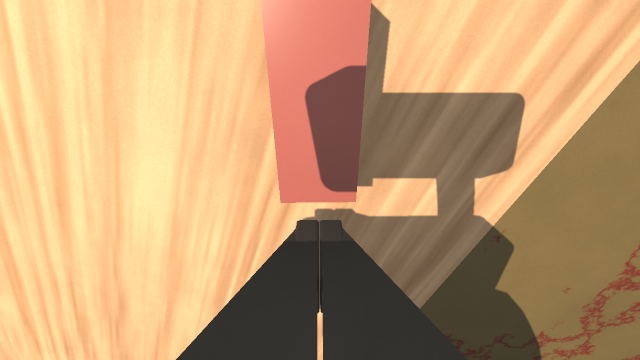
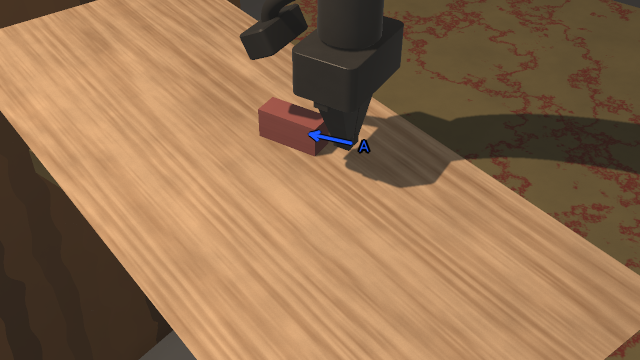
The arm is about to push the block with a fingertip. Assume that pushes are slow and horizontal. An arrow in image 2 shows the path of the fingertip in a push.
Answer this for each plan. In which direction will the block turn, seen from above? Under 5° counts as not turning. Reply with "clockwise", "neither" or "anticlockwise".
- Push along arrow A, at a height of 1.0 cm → neither
